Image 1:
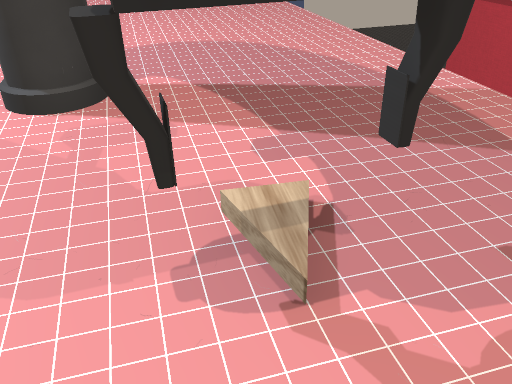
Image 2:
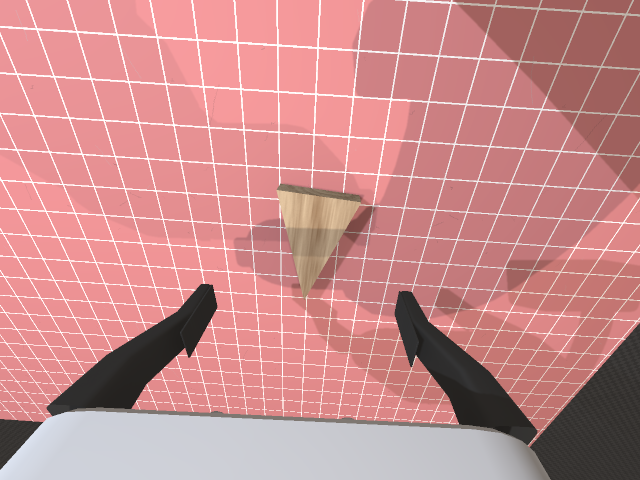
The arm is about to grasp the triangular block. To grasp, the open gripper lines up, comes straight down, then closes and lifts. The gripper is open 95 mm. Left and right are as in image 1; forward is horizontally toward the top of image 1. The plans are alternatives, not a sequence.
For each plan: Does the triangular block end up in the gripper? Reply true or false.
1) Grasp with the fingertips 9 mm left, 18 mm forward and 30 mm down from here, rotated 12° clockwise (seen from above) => false
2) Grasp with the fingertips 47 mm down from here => true
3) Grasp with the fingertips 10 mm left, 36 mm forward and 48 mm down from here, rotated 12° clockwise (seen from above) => true
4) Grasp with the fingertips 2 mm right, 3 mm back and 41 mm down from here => true
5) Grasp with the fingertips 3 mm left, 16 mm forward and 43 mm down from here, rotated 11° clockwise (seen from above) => true
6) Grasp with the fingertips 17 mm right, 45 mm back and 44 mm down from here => false
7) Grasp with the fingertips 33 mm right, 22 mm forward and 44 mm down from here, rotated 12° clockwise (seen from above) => false
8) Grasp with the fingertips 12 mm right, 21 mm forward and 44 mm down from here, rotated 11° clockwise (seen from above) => true
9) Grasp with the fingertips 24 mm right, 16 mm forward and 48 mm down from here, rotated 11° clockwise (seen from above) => true
